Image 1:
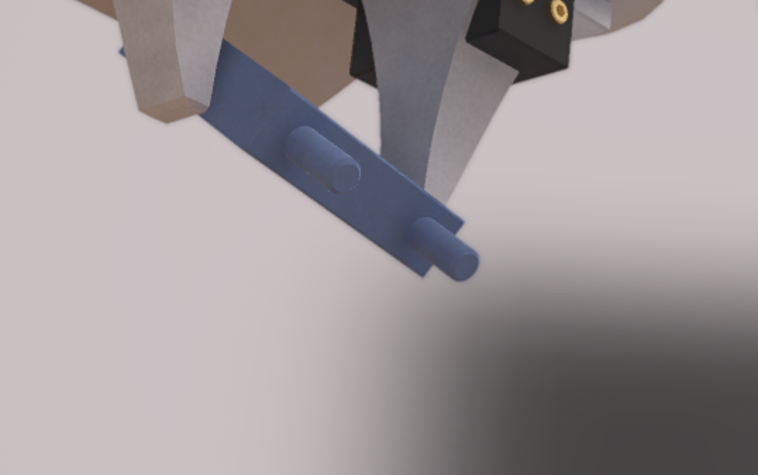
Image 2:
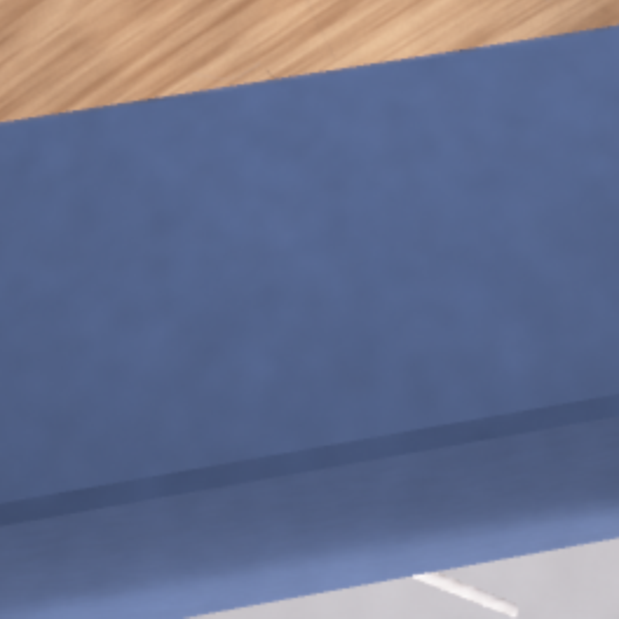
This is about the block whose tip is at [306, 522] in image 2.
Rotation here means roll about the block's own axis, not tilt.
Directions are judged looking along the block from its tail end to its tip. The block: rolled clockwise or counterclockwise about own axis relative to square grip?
Counterclockwise

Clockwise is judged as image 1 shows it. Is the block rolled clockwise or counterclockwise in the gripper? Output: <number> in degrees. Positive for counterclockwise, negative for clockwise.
-10

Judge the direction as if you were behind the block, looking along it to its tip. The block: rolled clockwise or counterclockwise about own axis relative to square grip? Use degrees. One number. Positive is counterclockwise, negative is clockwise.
10

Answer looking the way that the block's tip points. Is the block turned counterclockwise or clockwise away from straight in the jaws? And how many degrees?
Counterclockwise, 10 deg
